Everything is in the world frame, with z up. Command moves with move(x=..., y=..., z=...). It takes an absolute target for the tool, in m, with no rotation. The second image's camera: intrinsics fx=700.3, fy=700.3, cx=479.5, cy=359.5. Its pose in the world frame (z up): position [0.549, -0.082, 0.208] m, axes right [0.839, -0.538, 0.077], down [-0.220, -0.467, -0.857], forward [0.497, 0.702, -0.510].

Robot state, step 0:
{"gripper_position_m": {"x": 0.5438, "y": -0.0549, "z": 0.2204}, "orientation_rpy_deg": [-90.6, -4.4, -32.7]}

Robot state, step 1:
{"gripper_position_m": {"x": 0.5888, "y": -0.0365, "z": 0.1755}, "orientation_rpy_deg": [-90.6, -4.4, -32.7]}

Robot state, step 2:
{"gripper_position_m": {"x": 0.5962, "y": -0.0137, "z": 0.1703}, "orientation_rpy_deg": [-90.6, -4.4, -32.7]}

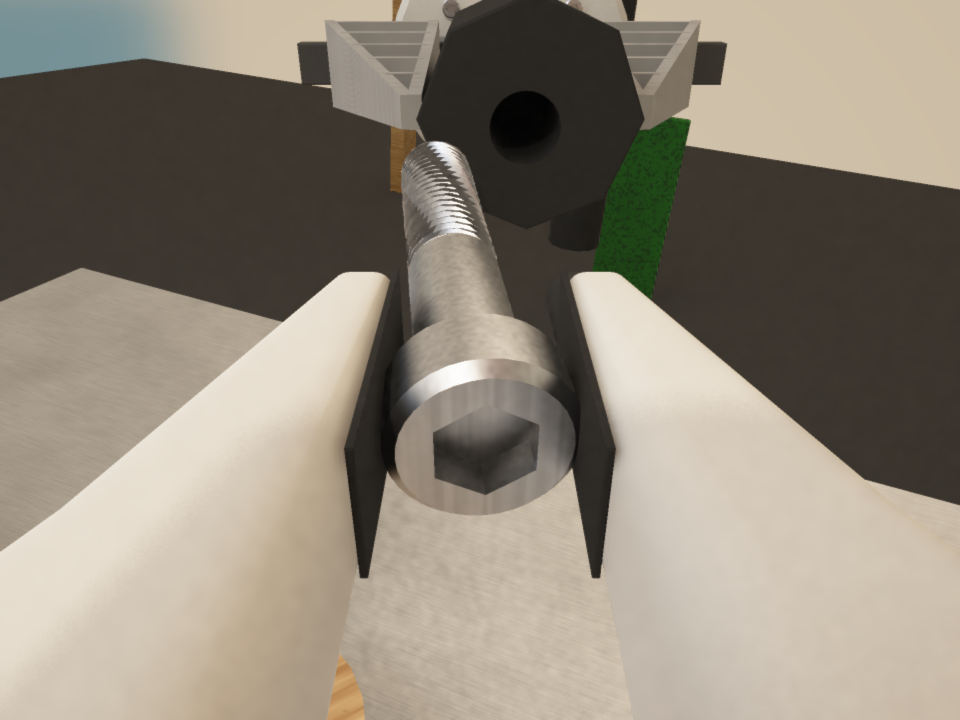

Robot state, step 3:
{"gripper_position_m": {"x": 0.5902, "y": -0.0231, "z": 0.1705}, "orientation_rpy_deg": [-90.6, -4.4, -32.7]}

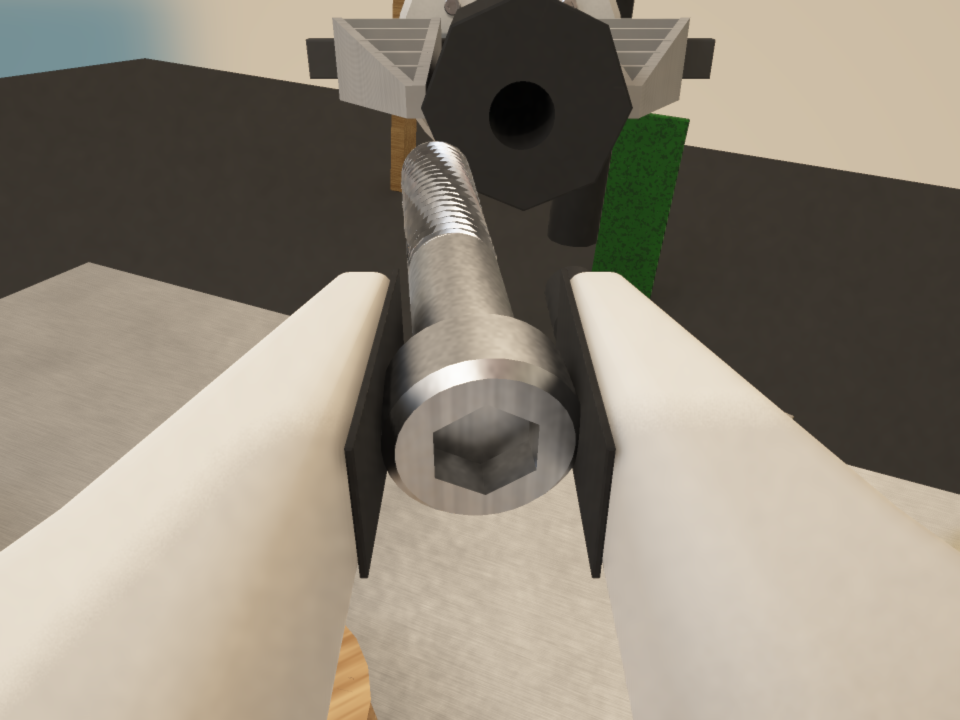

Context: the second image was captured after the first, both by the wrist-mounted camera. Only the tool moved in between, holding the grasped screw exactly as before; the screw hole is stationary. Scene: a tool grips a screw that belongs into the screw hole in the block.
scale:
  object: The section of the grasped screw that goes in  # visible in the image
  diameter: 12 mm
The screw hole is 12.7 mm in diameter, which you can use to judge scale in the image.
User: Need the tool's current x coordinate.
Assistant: 0.5902
